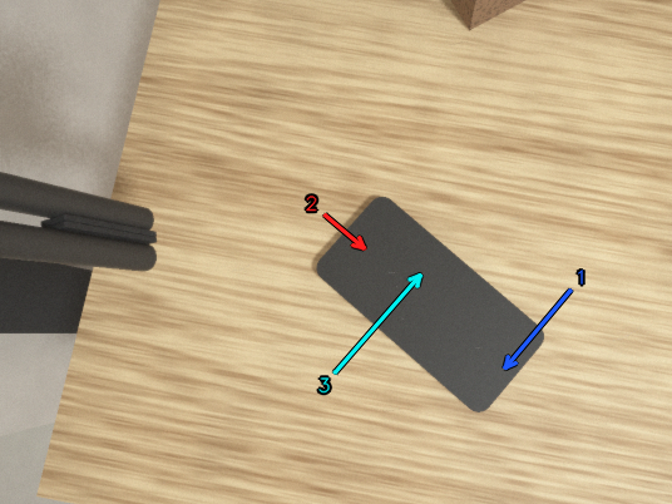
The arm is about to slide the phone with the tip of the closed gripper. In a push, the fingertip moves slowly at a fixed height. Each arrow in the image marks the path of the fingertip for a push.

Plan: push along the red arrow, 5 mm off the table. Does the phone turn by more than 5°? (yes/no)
no
